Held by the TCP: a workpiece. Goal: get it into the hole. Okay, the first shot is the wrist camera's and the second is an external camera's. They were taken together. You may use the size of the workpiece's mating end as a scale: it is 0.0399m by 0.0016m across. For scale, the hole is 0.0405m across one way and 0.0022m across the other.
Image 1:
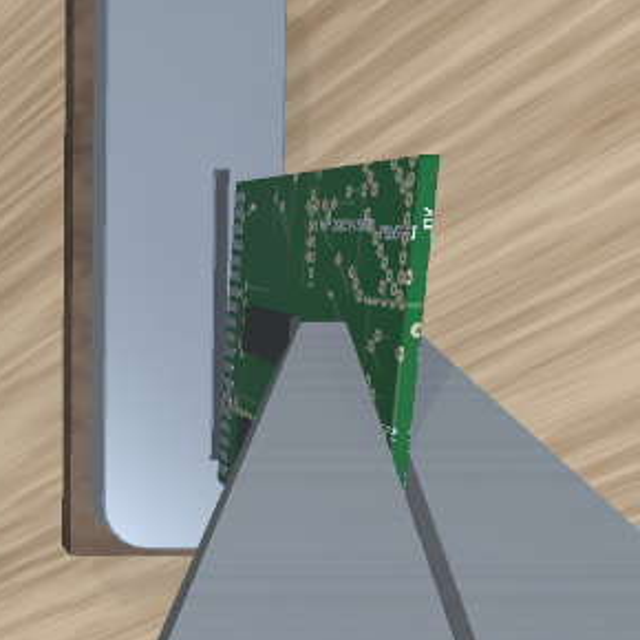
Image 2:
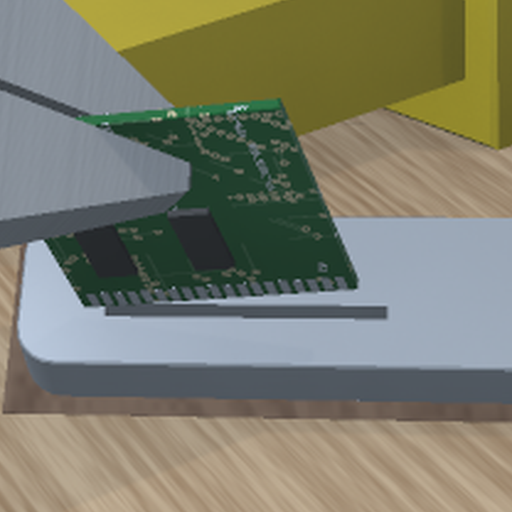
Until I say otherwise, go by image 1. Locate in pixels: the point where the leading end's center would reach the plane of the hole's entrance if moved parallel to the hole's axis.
[219, 337]
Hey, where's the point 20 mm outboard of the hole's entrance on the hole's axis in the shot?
[272, 304]
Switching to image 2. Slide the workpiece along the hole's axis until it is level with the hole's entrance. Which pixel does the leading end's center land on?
[223, 311]
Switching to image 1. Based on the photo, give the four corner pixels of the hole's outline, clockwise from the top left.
[213, 168], [229, 168], [225, 459], [209, 459]
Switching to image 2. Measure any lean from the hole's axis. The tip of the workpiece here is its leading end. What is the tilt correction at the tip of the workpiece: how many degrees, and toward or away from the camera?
2° away from the camera
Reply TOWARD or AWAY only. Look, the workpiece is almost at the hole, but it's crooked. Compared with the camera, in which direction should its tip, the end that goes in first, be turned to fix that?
AWAY
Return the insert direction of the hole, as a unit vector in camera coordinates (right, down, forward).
[0.18, 0.52, 0.84]
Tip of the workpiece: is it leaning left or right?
Right.
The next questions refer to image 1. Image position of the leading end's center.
[231, 335]
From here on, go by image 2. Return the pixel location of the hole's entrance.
[244, 311]
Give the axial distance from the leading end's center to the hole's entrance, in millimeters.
5.1
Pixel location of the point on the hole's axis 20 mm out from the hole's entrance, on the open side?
[231, 241]
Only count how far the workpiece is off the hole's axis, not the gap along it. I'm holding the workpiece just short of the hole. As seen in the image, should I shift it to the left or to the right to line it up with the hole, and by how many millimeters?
To the right, 3.0 mm
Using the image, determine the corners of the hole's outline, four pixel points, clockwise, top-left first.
[105, 303], [387, 306], [387, 319], [103, 316]
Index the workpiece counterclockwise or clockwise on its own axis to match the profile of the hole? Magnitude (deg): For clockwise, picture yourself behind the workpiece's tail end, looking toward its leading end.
0 degrees
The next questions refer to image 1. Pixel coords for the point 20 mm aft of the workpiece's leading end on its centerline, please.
[286, 355]
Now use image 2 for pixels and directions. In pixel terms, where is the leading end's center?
[219, 294]
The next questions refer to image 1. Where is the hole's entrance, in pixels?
[219, 315]
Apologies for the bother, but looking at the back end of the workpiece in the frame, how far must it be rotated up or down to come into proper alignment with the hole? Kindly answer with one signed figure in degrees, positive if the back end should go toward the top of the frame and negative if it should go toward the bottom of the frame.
+9°
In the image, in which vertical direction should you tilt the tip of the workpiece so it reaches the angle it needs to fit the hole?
Down
